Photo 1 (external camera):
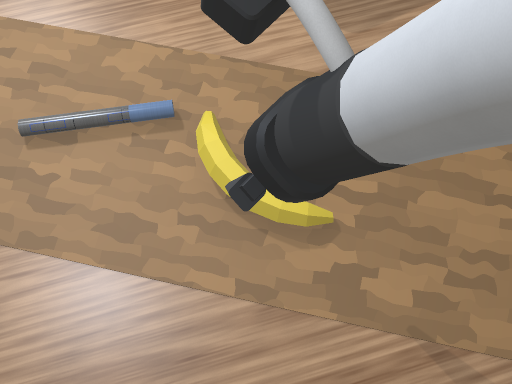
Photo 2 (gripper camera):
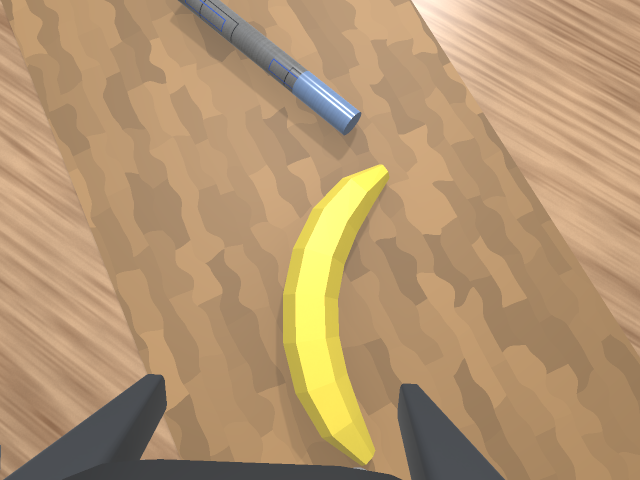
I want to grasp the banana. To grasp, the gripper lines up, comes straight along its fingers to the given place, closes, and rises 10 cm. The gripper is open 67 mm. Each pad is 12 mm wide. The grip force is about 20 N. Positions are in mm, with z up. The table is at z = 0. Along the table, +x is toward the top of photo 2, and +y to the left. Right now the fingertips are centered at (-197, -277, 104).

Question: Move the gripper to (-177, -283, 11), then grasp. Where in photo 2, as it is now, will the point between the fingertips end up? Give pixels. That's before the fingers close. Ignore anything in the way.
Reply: (310, 327)

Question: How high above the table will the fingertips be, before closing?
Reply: 11 mm

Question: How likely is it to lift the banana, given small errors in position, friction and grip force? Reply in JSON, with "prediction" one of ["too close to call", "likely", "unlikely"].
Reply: {"prediction": "likely"}
